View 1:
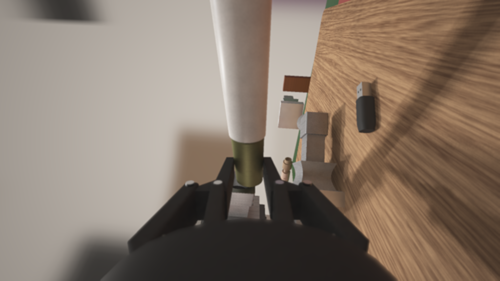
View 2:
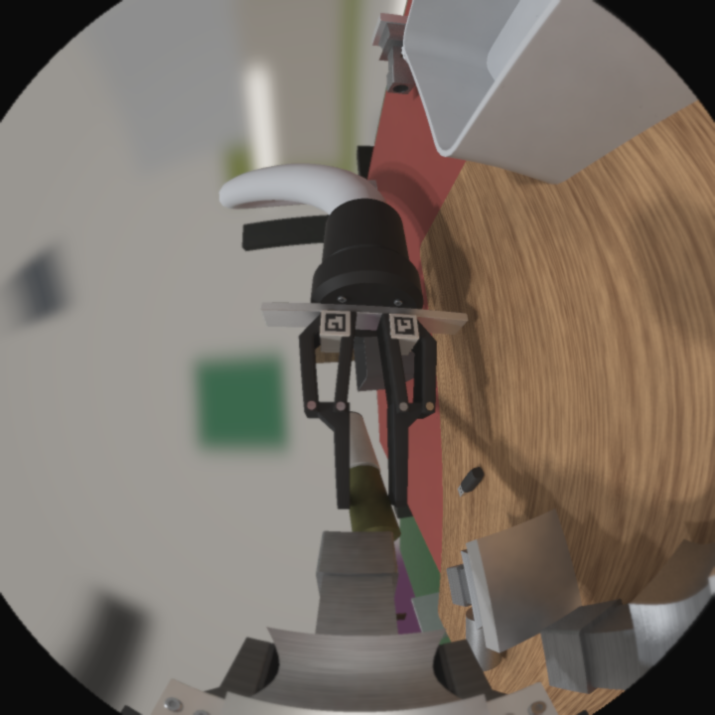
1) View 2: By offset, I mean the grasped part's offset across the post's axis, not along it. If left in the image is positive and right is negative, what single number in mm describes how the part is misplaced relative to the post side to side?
+10 mm
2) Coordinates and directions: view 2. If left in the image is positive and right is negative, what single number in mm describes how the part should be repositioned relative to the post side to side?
-10 mm
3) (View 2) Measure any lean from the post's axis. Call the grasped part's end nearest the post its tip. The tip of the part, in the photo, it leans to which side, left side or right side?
right
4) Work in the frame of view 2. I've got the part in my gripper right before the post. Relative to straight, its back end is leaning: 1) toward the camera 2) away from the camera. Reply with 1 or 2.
1
